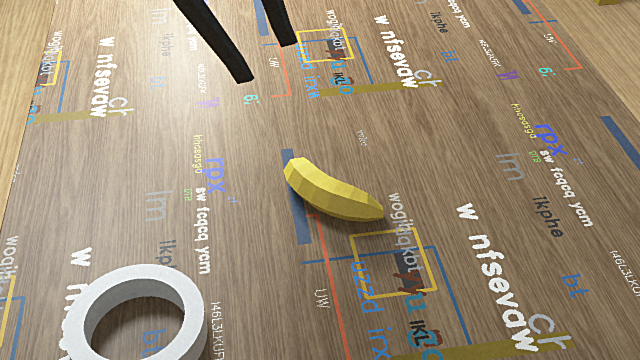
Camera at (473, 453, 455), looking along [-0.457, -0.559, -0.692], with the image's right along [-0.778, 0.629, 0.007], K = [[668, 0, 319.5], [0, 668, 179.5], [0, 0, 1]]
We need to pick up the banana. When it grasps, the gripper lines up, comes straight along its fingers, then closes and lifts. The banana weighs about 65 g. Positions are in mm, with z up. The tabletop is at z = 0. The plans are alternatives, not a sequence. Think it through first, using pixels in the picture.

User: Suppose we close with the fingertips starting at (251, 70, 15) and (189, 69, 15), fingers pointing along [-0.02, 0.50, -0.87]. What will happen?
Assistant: Open fingertips: (243, 196) and (295, 167)
Their height above the table: 15 mm
Way in: a finger hits the banana at (294, 159).
Answer: A finger hits the banana on the way in.

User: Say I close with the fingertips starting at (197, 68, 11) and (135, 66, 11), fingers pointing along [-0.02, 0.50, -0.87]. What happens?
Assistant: Open fingertips: (289, 173) and (337, 145)
Their height above the table: 11 mm
Way in: a finger hits the banana at (290, 164).
Answer: A finger hits the banana on the way in.
